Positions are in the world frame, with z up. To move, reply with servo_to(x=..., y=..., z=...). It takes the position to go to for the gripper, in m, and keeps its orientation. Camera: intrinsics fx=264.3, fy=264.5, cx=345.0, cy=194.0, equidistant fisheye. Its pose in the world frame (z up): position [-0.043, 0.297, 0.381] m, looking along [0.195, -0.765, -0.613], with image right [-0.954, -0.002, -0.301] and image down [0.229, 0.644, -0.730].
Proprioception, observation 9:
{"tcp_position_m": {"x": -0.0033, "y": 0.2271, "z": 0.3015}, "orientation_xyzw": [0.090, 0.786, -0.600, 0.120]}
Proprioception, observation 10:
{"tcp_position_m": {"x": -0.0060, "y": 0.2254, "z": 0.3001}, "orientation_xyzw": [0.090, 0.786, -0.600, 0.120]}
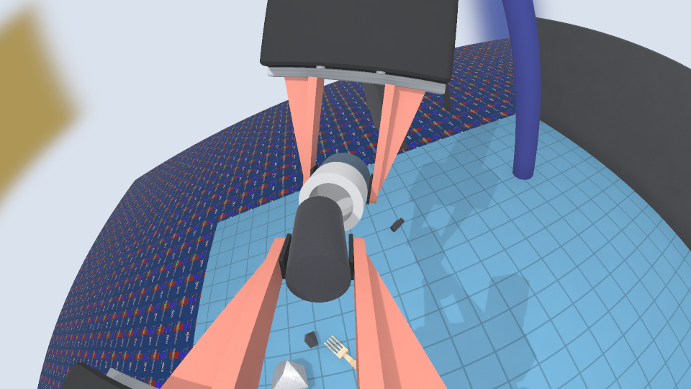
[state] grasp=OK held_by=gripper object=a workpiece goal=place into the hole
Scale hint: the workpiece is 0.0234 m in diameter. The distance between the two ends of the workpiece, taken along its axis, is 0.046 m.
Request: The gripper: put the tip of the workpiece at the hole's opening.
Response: servo_to(x=-0.0094, y=0.2115, z=0.2947)
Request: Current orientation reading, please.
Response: [0.090, 0.786, -0.600, 0.120]
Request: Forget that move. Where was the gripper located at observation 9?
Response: {"x": -0.0033, "y": 0.2271, "z": 0.3015}
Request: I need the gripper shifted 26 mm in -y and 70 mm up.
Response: servo_to(x=-0.0060, y=0.1994, z=0.3701)
